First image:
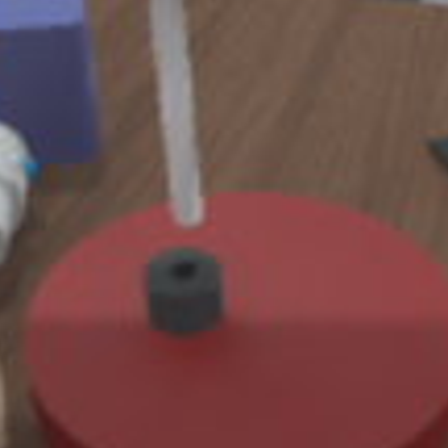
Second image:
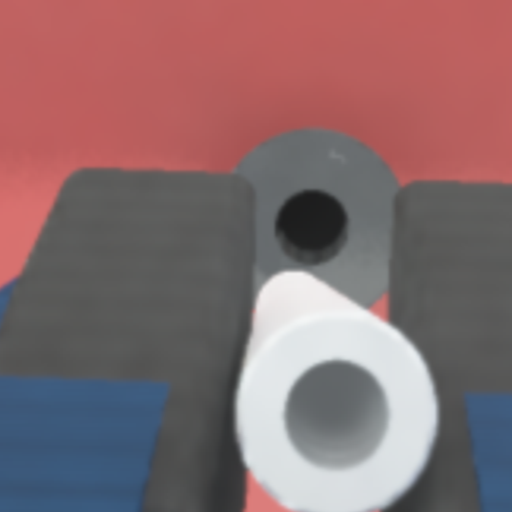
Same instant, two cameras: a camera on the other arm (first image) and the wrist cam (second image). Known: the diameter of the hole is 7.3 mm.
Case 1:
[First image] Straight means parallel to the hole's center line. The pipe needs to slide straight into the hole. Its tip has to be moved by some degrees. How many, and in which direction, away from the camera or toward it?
4 degrees, toward the camera.
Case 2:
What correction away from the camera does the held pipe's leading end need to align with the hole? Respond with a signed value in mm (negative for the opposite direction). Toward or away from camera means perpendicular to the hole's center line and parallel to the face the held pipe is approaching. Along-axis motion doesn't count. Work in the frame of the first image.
-6.5
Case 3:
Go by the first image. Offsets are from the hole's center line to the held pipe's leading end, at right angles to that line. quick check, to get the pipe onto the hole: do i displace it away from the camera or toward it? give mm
toward the camera, 6.5 mm
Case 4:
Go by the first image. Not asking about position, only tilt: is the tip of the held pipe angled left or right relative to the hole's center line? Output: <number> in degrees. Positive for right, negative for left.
2
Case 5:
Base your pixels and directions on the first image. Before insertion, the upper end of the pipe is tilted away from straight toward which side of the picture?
Left
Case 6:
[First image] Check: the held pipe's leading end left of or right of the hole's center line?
Right
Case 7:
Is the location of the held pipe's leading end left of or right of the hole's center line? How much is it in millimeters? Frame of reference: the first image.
Right, 2.1 mm
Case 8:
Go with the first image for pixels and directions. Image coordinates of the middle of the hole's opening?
[182, 270]
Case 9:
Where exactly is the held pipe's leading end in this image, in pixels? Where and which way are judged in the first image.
[187, 217]
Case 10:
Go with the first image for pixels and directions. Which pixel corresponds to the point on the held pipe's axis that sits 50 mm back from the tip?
[167, 17]
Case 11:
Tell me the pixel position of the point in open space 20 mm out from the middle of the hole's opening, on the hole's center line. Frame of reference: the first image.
[177, 198]
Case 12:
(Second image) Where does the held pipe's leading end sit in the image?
[293, 309]
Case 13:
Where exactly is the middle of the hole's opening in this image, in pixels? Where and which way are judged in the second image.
[312, 227]
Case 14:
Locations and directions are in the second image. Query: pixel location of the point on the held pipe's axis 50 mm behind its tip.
[307, 344]
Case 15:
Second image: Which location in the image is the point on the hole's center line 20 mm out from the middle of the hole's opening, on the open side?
[311, 240]
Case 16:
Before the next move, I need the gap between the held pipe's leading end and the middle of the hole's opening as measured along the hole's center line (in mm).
10.4 mm
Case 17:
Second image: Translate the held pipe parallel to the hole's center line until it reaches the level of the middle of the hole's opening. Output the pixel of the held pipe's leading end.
[294, 297]
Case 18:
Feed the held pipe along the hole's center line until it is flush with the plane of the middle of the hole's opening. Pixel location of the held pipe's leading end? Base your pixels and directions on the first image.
[190, 253]
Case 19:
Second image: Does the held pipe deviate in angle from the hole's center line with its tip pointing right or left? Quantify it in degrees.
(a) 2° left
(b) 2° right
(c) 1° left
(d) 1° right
a
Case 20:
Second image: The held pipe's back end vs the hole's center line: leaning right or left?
Right
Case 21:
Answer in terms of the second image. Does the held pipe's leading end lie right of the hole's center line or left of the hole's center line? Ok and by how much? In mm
Left, 1.6 mm
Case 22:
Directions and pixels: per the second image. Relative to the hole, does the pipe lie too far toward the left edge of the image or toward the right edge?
It lies too far toward the left edge.
